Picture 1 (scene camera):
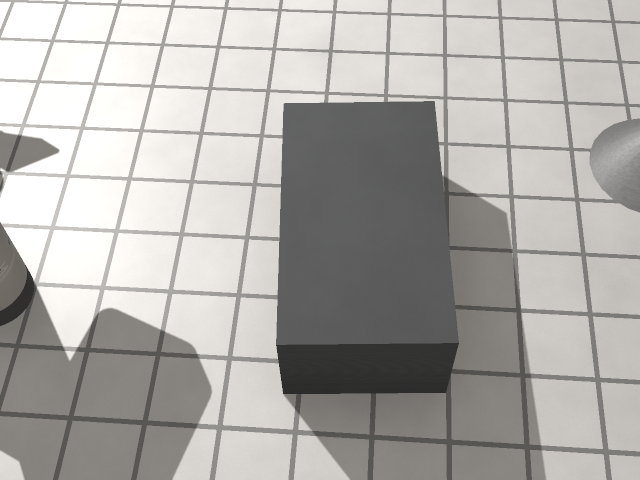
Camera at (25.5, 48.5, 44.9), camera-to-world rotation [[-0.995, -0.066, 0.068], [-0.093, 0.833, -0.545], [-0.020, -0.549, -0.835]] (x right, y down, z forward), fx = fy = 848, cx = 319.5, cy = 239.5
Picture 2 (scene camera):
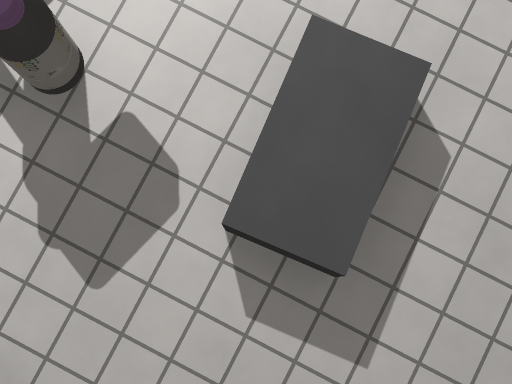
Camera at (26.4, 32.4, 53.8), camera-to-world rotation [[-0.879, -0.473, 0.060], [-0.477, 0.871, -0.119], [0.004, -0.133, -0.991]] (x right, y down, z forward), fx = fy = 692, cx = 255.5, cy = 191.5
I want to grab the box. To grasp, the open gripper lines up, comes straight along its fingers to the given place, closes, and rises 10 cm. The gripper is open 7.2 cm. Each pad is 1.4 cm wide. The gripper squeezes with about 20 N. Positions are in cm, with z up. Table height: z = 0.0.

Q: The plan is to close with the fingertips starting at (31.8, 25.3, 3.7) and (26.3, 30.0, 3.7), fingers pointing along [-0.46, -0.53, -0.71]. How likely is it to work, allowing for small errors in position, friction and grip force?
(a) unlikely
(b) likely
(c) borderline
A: a
